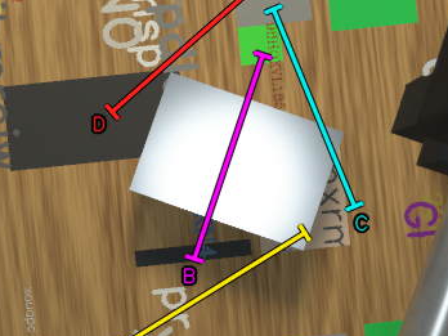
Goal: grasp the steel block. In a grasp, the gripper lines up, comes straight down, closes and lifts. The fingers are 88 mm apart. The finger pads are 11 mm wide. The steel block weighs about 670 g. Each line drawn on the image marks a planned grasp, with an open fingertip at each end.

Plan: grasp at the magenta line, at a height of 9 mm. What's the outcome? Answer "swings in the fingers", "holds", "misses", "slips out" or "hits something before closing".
holds
